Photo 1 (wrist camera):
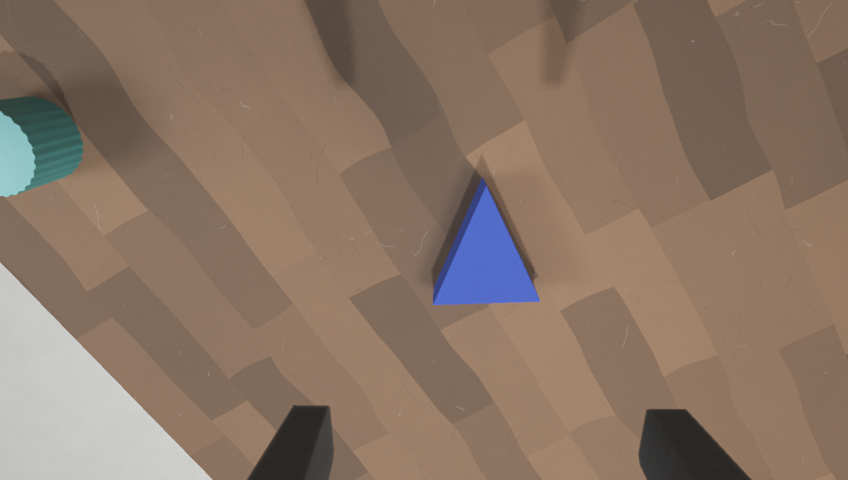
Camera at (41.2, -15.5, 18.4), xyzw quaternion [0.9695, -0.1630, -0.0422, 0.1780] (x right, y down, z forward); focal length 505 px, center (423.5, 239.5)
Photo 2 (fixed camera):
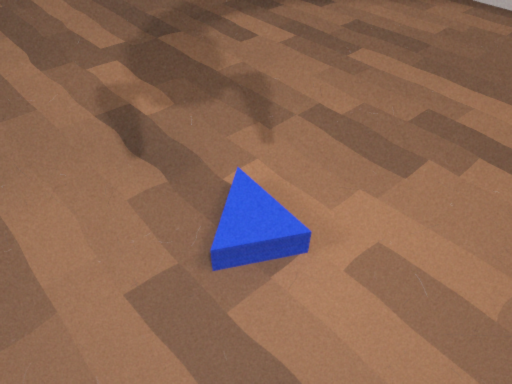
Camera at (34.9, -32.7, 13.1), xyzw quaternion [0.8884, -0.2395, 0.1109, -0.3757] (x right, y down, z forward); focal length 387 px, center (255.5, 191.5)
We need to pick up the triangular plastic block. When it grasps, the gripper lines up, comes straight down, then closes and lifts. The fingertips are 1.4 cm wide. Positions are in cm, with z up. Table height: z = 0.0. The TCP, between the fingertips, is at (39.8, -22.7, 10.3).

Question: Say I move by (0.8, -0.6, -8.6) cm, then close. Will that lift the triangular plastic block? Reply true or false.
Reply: false

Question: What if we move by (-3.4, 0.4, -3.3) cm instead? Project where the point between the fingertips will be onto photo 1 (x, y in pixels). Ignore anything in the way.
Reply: (347, 363)
